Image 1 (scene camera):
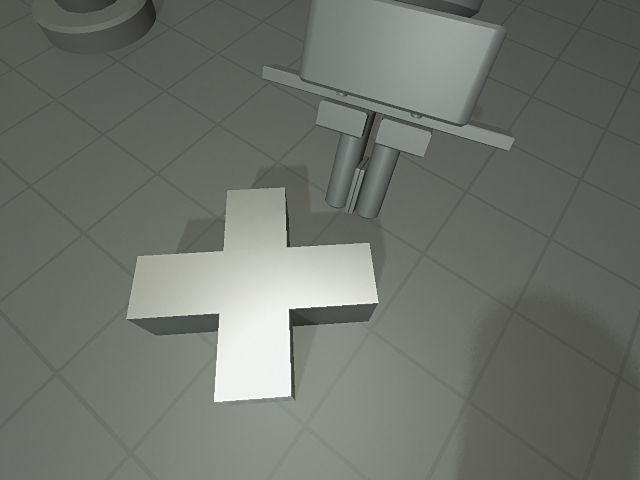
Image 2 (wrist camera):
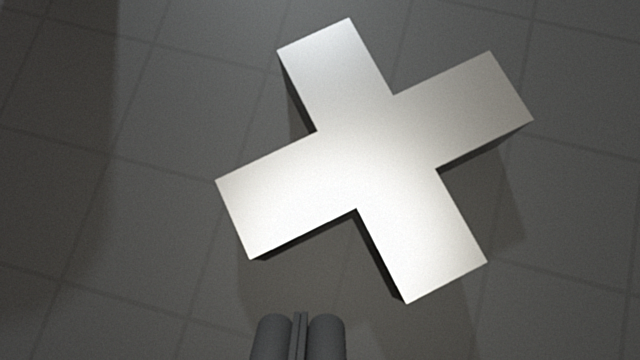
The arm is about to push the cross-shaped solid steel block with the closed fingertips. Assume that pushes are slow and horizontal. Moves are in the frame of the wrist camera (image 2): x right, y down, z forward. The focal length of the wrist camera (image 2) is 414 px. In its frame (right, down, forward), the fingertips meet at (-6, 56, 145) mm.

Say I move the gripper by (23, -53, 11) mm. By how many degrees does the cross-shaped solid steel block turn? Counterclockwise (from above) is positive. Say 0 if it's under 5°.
0

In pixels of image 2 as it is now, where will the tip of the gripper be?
(362, 186)

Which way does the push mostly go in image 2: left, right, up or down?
up

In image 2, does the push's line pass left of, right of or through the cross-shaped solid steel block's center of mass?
Through it
